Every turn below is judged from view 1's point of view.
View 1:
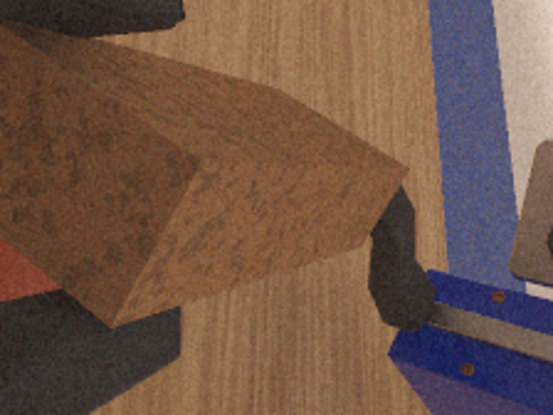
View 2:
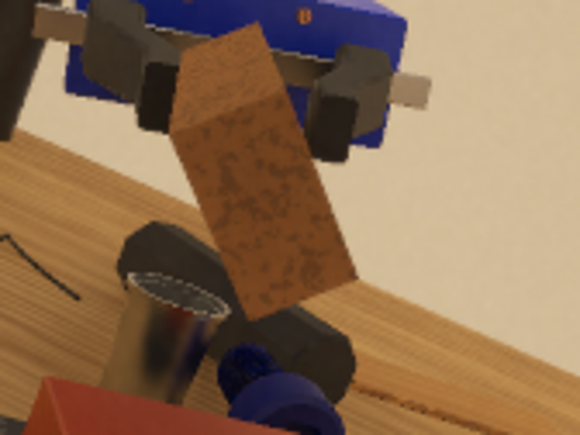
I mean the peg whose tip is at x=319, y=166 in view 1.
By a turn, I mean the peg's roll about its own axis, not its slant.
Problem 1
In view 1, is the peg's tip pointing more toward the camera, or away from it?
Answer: away
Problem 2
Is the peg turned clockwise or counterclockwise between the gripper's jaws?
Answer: clockwise
